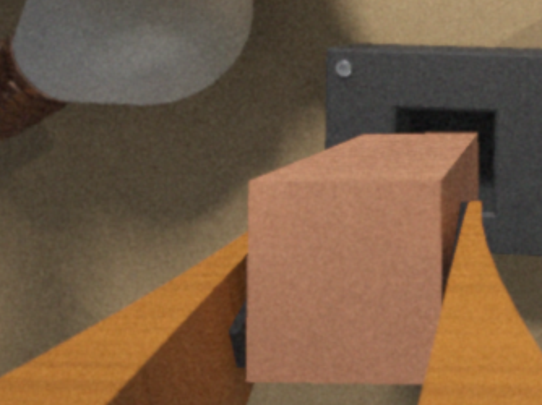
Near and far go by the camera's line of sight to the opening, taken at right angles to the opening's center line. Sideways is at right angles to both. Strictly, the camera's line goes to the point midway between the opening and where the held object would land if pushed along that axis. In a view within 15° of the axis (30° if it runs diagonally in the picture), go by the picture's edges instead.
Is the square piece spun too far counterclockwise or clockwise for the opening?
Counterclockwise

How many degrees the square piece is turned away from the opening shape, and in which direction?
3° counterclockwise

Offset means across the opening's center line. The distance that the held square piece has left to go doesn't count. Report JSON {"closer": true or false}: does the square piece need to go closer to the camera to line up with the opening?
{"closer": true}

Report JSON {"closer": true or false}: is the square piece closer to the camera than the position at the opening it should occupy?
{"closer": false}

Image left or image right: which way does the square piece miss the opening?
Image left

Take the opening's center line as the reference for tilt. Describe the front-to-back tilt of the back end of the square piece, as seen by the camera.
Leaning toward the camera

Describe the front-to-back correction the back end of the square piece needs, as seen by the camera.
Leaning away from the camera
